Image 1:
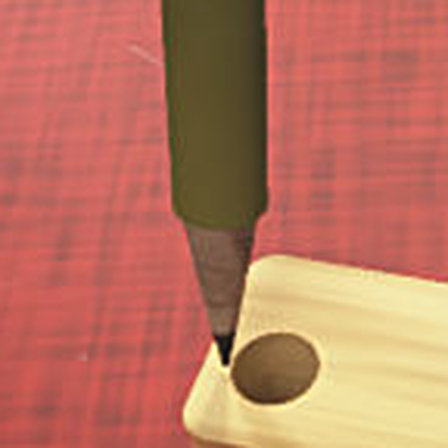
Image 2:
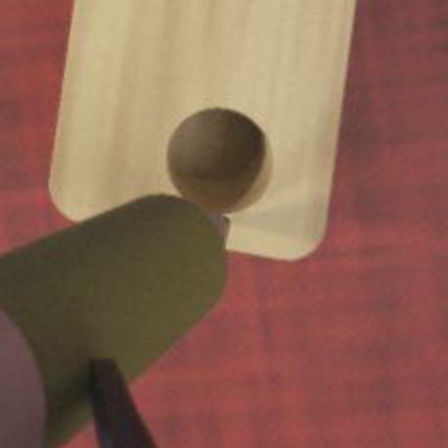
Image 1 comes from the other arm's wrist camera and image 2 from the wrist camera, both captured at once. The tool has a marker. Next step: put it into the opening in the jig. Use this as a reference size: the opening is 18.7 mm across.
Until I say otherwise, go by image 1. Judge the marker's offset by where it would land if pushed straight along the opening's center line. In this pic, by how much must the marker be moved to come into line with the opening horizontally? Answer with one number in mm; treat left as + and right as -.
-9.5 mm
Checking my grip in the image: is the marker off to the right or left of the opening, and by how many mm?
Left, 9.5 mm
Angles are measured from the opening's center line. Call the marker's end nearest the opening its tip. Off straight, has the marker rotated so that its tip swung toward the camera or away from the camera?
Toward the camera
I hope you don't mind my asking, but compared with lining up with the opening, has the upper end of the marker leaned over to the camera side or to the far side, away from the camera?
Far side
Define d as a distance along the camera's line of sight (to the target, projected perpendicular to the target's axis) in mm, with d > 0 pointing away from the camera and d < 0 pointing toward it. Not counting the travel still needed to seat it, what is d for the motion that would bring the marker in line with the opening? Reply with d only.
-3.5
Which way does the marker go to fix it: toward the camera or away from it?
Toward the camera, 3.5 mm.
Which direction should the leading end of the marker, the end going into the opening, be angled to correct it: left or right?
right
